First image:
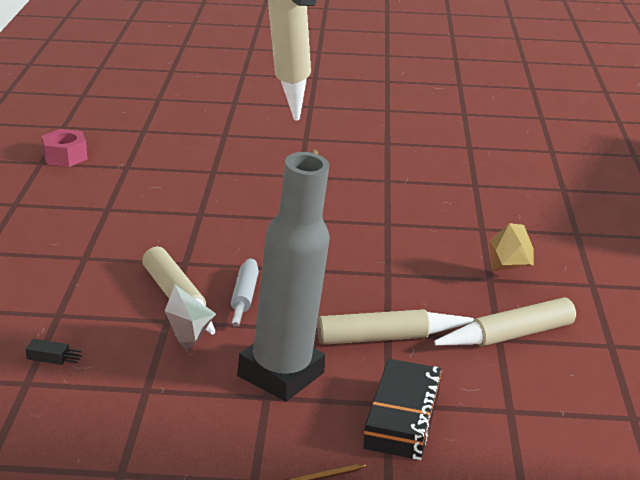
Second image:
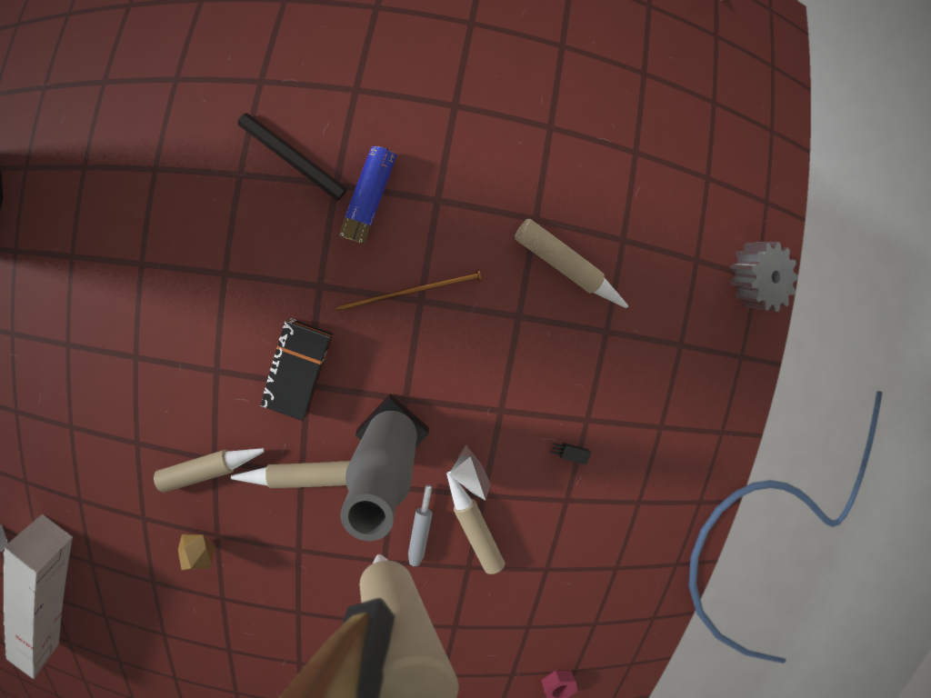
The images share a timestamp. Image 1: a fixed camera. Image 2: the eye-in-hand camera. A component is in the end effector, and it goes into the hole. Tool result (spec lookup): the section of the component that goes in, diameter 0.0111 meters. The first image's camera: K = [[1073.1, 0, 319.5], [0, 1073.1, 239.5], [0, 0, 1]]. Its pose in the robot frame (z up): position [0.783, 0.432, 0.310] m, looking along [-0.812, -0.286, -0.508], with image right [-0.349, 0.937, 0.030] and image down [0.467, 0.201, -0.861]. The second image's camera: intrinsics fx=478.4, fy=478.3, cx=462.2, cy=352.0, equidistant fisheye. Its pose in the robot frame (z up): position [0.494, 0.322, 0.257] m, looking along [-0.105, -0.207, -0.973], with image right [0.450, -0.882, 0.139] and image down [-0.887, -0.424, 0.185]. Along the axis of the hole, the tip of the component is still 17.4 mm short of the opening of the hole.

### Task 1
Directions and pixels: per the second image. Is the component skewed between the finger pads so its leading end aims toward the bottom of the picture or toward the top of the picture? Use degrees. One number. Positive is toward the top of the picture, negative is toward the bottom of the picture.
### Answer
-10
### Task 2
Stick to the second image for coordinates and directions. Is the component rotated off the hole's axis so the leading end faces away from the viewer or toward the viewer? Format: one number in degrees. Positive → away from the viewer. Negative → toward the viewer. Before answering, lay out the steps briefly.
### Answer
Leading end at [379, 557]
50 mm back along its center line: [397, 625]
If it were straight, that would be at [358, 667]
The difference has a component of 42.8 px toward the viewer
At about 3.25 px/mm, that's 42.8 / 3.25 = 13.2 mm
Its back end leans asin(13.2 / 50) = 15° that way, so its leading end points away from the viewer
Answer: 15
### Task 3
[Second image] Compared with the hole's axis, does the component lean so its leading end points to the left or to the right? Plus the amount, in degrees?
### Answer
7° left
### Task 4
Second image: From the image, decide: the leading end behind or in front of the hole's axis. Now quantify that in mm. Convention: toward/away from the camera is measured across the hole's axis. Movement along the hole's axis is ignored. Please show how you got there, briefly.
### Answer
The second image: leading end at [379, 557], hole at [366, 517]
The first image: leading end at [296, 118], hole at [307, 163]
Let g be the gap along the axis, d the offset away from the second image's camera, and s the offset to the right in the second image
s ≈ 7.0 mm
In the second image it looks 11.0 mm out along the axis: 0.46 g + 0.89 d - 0.04 s = 11.0
In the first image it looks 17.2 mm out along the axis: 0.86 g + 0.5 d + 0.06 s = 17.2
Solving: g = 17.4 mm, d = 3.7 mm
Answer: 3.7 mm behind
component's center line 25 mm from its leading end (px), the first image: [292, 70]
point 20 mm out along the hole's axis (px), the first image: [312, 120]
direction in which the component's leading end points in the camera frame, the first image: [0.04, 0.66, 0.75]
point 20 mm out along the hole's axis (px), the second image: [358, 546]
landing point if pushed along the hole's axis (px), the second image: [384, 532]
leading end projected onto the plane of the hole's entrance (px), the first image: [292, 155]
